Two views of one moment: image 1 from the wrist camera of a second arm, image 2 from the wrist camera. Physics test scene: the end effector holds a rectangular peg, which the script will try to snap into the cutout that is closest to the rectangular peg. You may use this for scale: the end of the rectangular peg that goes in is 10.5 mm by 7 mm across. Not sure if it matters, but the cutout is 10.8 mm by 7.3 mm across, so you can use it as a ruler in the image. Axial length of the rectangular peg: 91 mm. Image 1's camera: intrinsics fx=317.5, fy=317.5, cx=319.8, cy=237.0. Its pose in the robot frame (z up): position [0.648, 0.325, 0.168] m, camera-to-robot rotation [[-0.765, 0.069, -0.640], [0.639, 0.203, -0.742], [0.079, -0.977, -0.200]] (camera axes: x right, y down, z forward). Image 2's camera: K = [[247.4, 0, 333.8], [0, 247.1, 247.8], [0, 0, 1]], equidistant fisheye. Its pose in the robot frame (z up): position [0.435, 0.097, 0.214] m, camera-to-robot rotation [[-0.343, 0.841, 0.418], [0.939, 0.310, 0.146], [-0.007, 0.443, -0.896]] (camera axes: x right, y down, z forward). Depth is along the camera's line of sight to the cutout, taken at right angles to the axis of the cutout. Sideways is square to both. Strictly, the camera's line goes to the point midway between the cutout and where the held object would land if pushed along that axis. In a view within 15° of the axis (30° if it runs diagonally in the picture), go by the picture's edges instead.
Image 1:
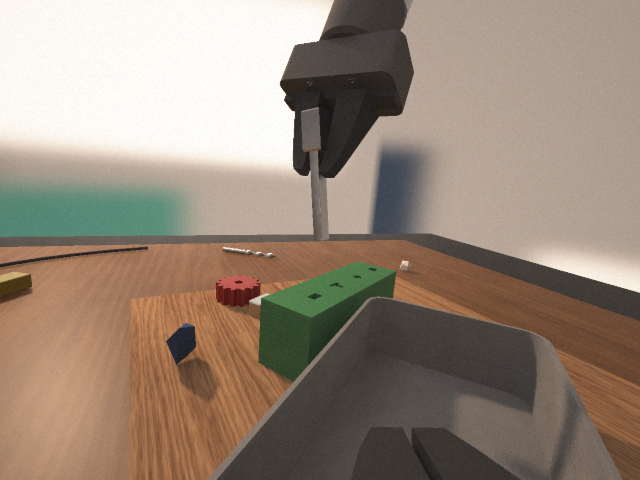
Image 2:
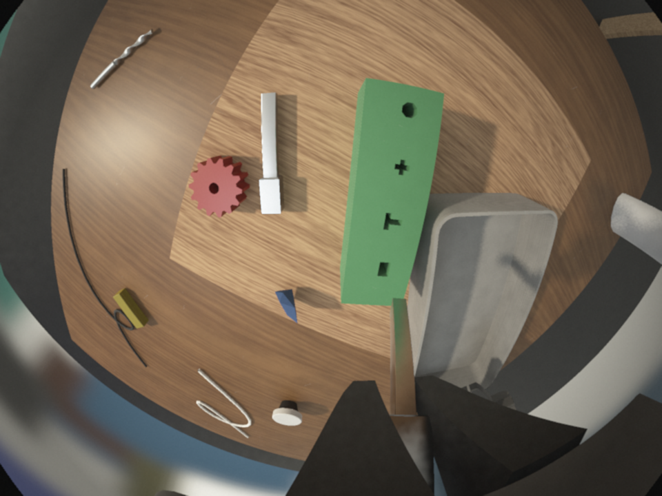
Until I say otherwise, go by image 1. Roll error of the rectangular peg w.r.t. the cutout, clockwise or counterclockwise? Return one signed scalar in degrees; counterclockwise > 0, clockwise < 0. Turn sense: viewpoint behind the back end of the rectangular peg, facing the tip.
4.1
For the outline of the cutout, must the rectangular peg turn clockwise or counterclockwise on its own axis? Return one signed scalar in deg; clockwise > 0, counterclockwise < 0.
4.1
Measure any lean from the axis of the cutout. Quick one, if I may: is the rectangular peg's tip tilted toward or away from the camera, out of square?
Toward
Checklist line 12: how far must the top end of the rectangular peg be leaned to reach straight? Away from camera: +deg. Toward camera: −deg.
-4.9°
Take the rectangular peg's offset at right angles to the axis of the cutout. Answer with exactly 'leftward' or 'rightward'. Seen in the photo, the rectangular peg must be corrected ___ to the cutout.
leftward
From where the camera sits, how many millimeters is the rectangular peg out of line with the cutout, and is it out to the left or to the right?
1.6 mm, to the right
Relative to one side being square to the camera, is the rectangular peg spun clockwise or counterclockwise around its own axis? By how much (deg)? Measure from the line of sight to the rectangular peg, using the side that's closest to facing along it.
Hard to tell from this view: somewhere between 39.0 degrees clockwise and 6.0 degrees clockwise. I'd look again from closer, or from another side.
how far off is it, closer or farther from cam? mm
farther, 3.6 mm
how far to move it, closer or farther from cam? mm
closer, 3.6 mm
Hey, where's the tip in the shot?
[321, 239]
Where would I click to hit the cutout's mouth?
[314, 296]
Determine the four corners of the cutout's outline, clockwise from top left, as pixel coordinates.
[306, 296], [315, 293], [322, 295], [314, 299]
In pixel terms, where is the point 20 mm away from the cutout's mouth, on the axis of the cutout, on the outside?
[316, 270]
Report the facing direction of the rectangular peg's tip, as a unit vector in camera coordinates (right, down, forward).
[0.05, 0.99, 0.11]
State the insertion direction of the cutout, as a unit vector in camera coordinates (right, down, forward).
[-0.08, 0.98, 0.20]
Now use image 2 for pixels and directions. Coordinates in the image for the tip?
[397, 306]
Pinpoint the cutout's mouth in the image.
[384, 269]
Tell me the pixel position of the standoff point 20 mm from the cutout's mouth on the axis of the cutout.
[389, 287]
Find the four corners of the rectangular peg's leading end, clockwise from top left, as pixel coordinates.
[392, 297], [406, 298], [402, 314], [389, 313]
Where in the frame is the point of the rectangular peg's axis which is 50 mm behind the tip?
[402, 392]
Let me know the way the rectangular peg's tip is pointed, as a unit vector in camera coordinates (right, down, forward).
[0.16, -0.43, 0.89]
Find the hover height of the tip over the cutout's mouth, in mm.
42.7 mm
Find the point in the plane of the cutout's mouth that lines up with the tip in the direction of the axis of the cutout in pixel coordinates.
[384, 264]
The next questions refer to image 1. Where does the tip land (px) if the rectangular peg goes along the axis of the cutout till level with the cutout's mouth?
[317, 294]
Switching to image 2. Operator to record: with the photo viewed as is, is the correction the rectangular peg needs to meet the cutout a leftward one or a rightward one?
Leftward
